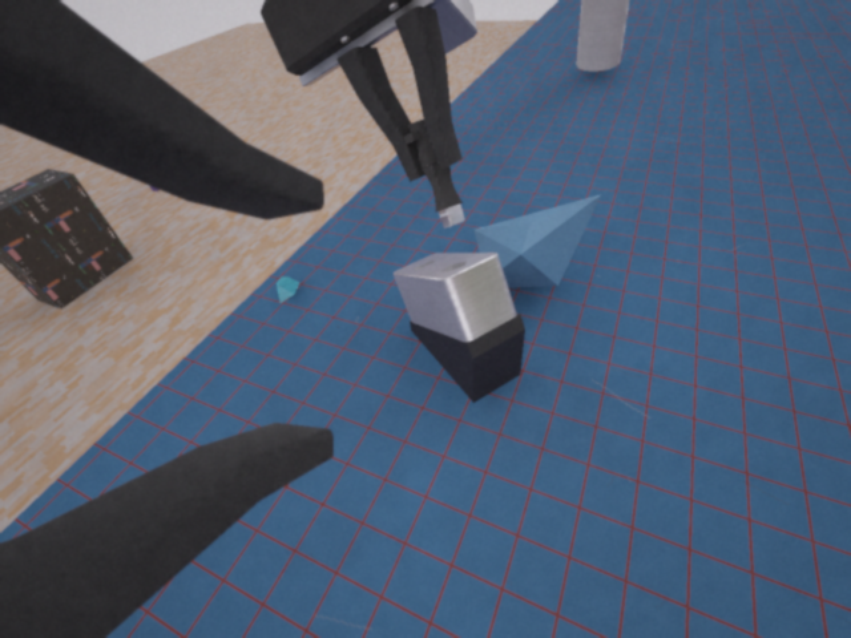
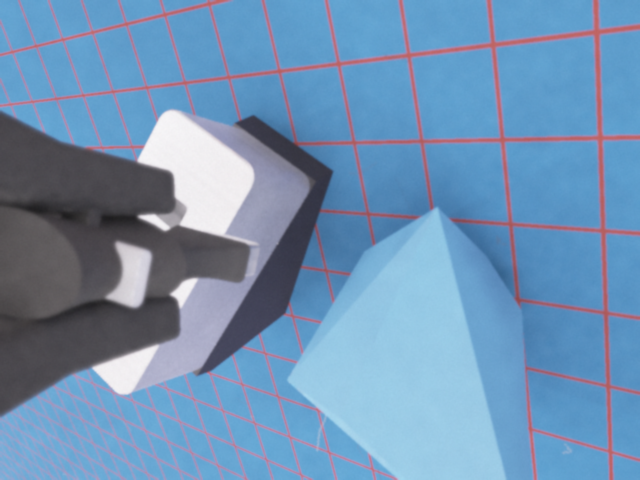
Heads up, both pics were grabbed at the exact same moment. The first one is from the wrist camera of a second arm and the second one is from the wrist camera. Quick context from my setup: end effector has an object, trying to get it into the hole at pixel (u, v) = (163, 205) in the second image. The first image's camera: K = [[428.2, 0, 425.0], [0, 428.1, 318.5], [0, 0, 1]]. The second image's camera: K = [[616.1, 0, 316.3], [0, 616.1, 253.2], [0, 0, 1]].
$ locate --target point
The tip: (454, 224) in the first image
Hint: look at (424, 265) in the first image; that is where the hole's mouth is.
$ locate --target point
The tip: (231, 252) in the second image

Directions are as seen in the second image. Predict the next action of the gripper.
Swing the object's tail end 4° further from the camera, pivoting on its tip. Roll it 21° clockwise, as seen from its tail end. Move the object 11.9 mm toward the top of the picture and 31.3 mm further from the camera. Then guide it straight in.
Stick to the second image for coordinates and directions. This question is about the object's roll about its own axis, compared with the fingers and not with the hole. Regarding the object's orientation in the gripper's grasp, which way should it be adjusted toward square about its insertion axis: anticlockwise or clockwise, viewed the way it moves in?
Anticlockwise
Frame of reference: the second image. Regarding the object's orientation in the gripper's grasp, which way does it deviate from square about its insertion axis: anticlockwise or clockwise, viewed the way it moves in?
Clockwise
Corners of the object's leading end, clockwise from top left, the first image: (443, 228), (457, 222), (465, 220), (452, 225)
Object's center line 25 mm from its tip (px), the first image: (442, 186)
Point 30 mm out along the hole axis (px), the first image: (407, 218)
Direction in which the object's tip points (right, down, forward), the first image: [0.32, 0.92, 0.23]
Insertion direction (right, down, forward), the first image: [0.34, 0.89, 0.29]
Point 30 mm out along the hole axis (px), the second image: (82, 199)
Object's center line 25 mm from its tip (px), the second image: (172, 255)
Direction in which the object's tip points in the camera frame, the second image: [0.34, -0.02, 0.94]
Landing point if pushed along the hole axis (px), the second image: (261, 250)
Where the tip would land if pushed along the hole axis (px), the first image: (461, 245)
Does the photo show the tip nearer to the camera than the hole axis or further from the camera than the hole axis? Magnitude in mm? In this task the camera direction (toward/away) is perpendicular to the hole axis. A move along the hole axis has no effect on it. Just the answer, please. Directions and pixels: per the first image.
20.4 mm further
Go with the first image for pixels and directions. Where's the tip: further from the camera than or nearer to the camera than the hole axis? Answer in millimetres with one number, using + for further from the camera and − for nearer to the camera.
20.4
